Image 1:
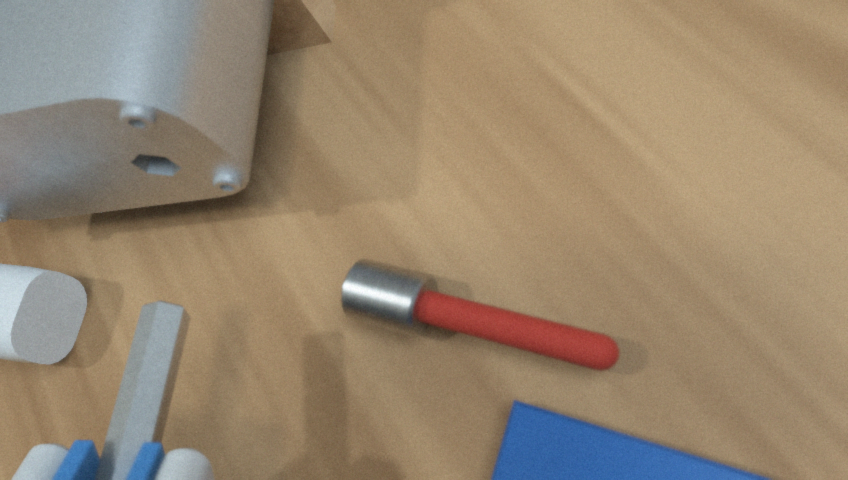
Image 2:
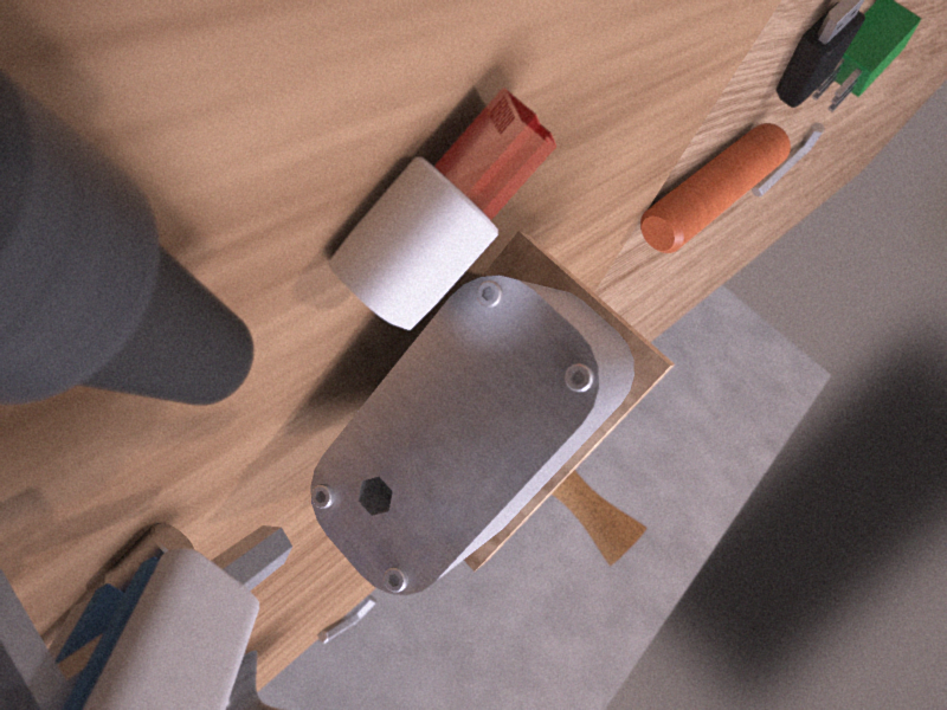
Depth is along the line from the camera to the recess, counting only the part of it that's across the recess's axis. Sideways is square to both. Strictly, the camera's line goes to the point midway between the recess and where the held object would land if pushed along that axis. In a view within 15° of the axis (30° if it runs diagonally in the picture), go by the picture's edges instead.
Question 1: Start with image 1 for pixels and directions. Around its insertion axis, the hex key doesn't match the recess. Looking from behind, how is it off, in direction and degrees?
Clockwise by 19°
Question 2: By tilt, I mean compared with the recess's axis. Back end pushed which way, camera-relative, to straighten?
Away from the camera.
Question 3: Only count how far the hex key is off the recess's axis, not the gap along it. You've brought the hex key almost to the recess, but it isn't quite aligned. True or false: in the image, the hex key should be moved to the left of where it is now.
True
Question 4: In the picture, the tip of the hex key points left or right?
right
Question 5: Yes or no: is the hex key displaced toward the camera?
Yes
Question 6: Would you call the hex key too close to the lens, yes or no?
Yes
